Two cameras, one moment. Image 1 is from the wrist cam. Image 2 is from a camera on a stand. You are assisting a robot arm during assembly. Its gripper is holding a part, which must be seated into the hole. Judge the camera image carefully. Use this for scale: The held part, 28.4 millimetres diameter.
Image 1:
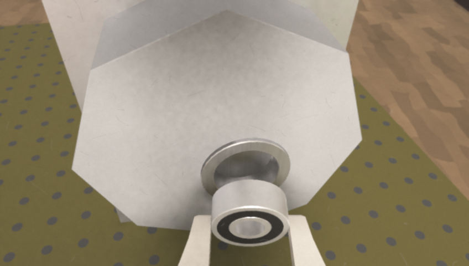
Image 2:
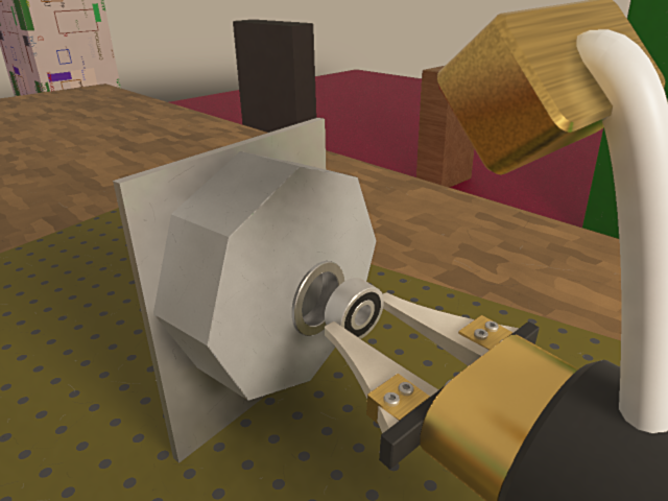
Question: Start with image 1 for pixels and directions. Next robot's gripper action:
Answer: Swing the part's tail end 10° right, pivoting on its leading end. Shift the part 2 mm right and 6 mm away from the camera. Then push it straight in.
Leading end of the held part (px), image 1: (249, 201)
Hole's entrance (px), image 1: (246, 174)
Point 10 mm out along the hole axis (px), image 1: (251, 192)
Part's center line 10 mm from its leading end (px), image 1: (249, 225)
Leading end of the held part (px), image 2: (346, 304)
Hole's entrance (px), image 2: (321, 299)
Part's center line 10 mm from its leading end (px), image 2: (361, 313)
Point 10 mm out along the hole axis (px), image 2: (336, 305)
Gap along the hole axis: 19 mm
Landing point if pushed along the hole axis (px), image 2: (317, 291)
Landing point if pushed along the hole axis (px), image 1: (240, 166)
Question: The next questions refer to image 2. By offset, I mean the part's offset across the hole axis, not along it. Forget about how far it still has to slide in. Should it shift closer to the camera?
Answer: No
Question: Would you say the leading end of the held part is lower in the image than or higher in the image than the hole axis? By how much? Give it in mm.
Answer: Higher, 3 mm
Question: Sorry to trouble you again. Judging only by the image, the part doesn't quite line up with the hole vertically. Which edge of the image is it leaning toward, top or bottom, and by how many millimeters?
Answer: Top, 3 mm
